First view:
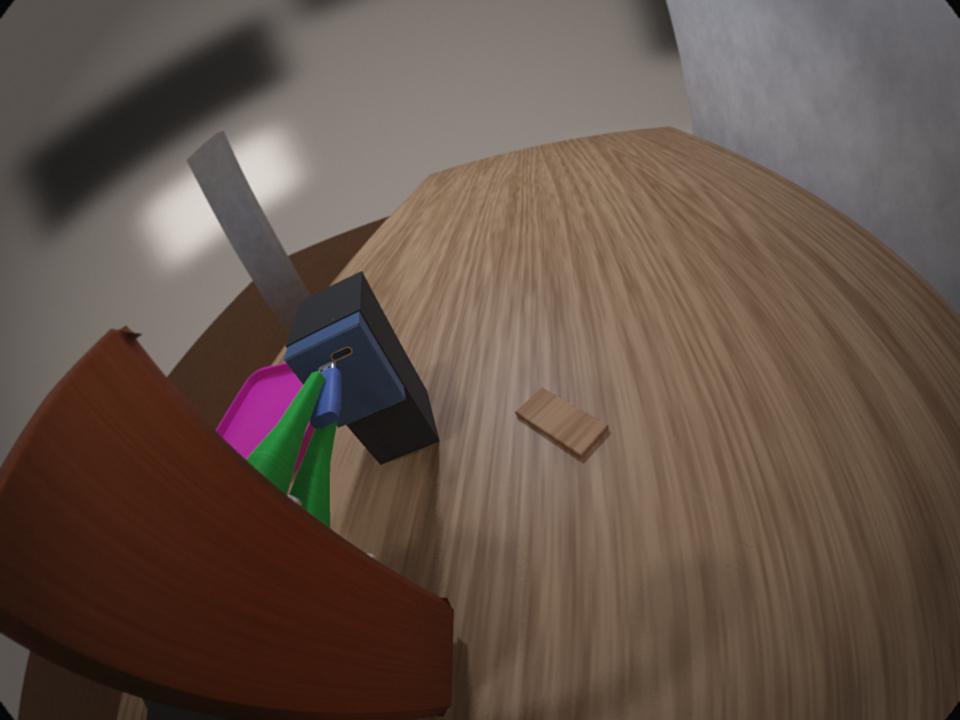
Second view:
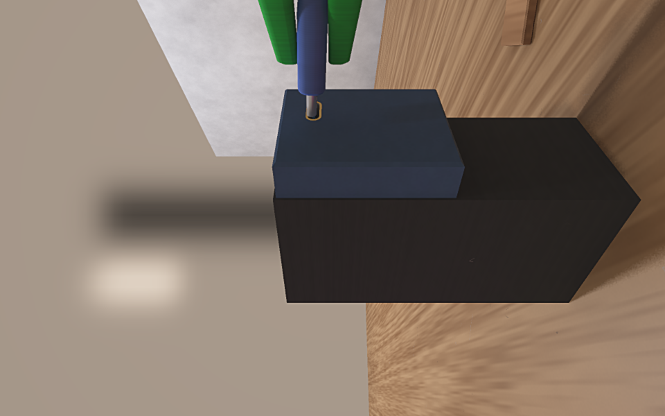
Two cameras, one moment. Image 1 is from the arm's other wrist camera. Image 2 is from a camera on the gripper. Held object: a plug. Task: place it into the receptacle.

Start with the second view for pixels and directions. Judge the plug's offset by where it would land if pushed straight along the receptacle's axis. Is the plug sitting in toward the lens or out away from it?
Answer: in

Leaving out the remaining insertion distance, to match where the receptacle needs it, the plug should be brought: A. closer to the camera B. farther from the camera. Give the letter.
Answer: B

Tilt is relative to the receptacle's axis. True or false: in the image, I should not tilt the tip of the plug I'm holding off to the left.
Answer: True

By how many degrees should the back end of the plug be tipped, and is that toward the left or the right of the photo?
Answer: 3°, toward the left.
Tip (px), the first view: [327, 365]
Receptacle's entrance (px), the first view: [341, 353]
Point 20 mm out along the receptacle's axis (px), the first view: [339, 383]
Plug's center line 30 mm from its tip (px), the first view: [323, 419]
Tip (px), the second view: [311, 108]
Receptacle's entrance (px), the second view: [313, 110]
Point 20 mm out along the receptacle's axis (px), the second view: [311, 37]
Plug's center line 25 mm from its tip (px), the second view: [312, 5]
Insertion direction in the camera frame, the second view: [0.00, 0.72, 0.69]
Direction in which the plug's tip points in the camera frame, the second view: [-0.04, 0.72, 0.69]
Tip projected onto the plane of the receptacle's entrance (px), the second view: [312, 123]
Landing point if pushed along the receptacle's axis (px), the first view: [328, 359]

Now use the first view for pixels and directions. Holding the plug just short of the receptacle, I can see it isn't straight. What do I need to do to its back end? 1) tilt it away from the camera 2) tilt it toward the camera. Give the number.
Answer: 2
